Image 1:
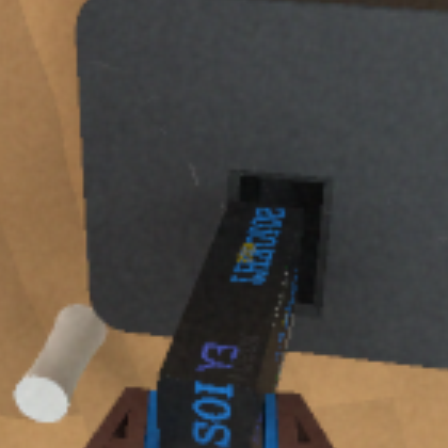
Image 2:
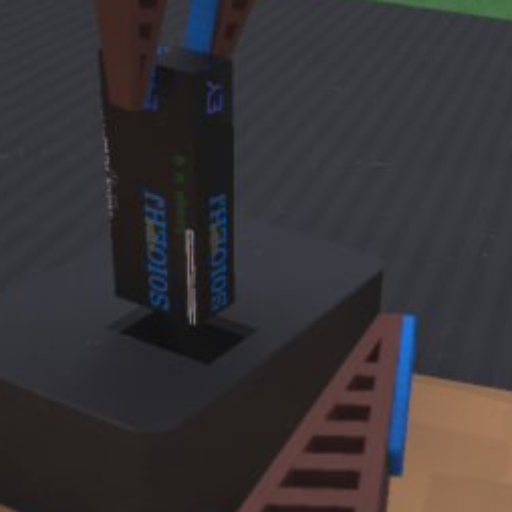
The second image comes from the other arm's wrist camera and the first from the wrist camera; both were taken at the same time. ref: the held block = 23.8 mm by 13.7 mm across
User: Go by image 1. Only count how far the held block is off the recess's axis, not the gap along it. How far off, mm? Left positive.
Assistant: 2 mm
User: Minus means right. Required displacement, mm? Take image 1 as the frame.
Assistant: -2 mm
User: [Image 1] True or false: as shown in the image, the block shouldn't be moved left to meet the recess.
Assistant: True
